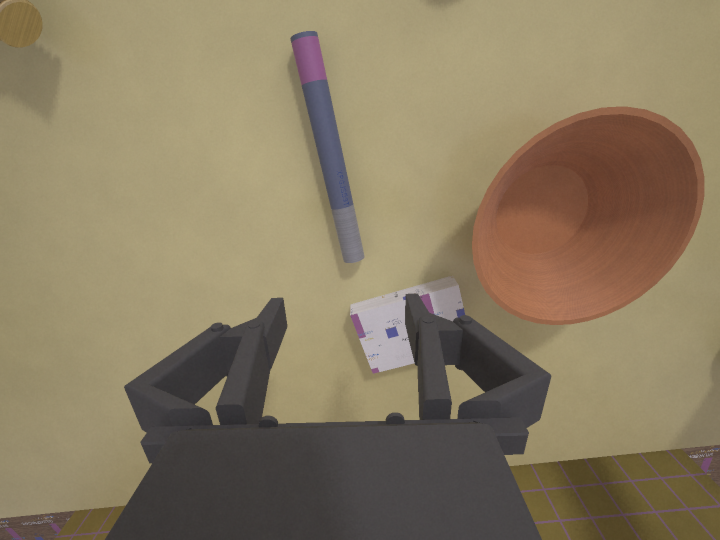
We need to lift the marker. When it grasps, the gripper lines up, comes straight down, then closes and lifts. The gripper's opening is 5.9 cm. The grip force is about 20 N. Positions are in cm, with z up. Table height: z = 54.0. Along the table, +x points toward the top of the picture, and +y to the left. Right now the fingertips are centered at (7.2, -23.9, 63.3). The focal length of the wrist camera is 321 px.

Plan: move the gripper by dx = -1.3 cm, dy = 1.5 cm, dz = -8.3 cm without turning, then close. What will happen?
A finger catches its edge, and pushes it aside.

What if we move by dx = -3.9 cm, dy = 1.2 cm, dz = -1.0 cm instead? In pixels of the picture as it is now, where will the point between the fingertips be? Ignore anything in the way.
(325, 360)

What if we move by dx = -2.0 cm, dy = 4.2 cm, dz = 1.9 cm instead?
(255, 369)
